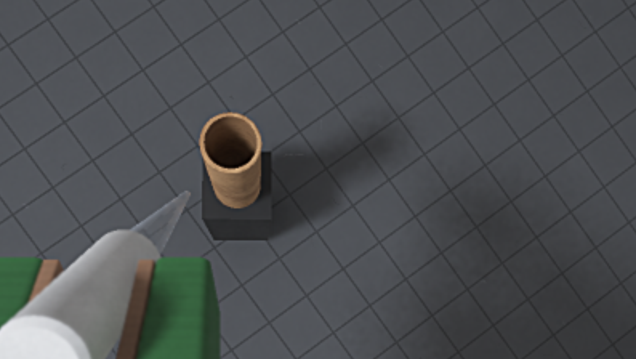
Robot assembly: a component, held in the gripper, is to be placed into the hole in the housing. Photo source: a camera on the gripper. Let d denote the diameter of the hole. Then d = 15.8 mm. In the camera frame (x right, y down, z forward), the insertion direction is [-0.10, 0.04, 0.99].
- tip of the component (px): (186, 194)
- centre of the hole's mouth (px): (230, 142)
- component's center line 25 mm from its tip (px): (163, 221)
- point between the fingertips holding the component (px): (111, 290)
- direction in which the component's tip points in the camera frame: [0.00, -0.35, 0.94]
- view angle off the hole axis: 14°
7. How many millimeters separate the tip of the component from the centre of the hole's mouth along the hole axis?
Unclear from nearly end-on: probably 31 to 53 mm. A look from the side would help.
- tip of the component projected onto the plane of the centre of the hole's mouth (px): (200, 218)
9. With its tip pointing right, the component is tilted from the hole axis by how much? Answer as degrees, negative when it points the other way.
5
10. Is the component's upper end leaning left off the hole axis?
yes
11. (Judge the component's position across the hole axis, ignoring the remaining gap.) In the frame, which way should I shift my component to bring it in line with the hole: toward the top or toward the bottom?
top
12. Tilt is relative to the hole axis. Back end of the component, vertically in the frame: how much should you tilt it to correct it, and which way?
22°, up
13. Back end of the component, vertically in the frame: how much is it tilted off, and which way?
22°, down
